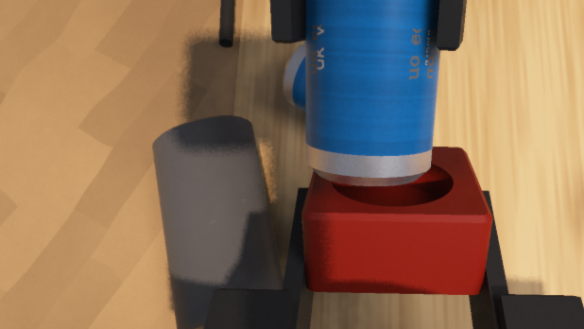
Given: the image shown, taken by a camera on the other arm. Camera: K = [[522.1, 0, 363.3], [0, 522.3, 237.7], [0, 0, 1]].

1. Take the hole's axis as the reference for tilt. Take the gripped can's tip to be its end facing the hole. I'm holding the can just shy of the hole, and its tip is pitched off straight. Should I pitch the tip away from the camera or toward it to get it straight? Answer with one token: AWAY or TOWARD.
AWAY
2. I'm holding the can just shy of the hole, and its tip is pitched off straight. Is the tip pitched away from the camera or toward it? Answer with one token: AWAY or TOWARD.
TOWARD
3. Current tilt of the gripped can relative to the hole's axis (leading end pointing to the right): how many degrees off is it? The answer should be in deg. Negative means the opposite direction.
-1
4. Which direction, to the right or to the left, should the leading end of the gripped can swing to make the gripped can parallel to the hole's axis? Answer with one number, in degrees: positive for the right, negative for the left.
1
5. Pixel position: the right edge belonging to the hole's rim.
[453, 180]
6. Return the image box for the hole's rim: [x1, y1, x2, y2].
[331, 156, 453, 206]
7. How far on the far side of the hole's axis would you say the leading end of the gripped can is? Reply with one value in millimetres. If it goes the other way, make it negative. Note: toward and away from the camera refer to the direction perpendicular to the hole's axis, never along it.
-5
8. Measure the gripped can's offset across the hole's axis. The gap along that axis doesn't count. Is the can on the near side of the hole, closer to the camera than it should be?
Yes
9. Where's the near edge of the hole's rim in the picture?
[392, 206]
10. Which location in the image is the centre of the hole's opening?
[391, 179]
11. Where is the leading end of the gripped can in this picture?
[368, 173]
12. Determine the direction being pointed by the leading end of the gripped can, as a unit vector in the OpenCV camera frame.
[-0.04, 0.93, 0.35]
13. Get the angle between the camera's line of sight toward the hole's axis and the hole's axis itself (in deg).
66°
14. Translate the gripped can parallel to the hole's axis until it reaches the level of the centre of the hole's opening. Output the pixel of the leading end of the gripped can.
[367, 190]
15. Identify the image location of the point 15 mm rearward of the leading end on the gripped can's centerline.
[371, 87]
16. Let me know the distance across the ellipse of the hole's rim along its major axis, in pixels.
123 px
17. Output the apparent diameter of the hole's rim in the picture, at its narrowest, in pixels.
49 px
